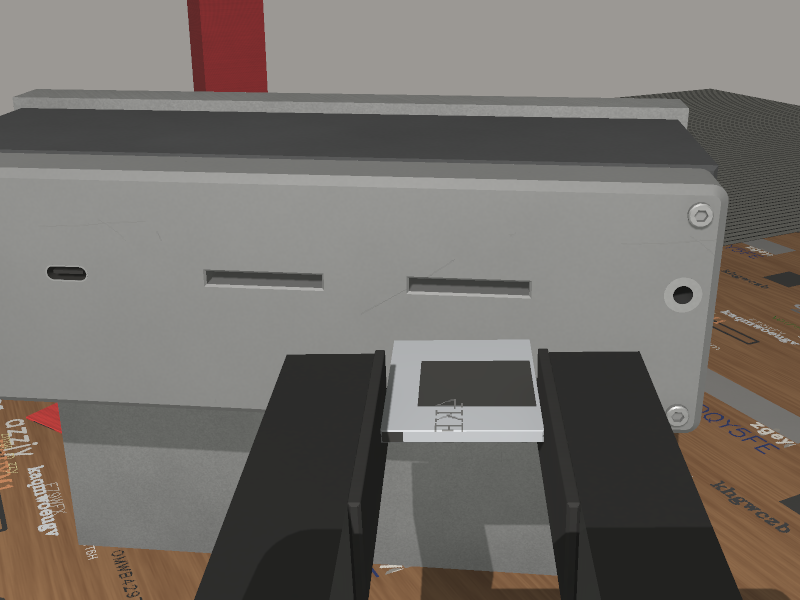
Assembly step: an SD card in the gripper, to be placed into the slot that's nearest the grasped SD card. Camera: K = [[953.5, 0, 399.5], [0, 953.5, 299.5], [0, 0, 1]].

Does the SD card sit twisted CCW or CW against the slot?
It sits twisted 2° CCW.
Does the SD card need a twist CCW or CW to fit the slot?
It needs a 2° twist CW.
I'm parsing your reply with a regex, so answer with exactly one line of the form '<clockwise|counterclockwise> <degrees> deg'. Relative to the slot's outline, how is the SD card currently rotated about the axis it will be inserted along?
counterclockwise 2 deg
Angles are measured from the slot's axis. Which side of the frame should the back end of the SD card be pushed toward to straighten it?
Left
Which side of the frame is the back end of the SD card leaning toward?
Right
